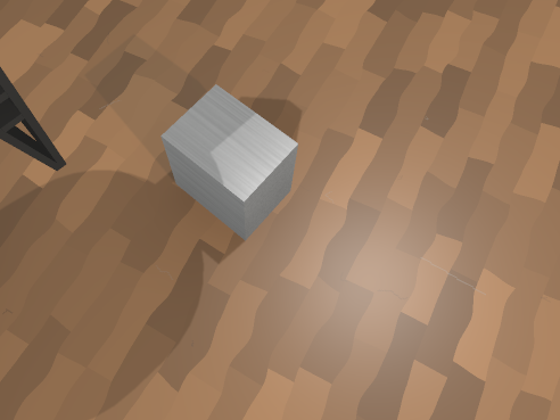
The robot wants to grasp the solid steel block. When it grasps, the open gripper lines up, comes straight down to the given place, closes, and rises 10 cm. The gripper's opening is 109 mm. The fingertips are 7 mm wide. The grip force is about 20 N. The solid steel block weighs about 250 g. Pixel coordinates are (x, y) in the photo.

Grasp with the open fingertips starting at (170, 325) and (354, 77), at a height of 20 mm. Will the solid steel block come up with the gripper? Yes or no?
Yes
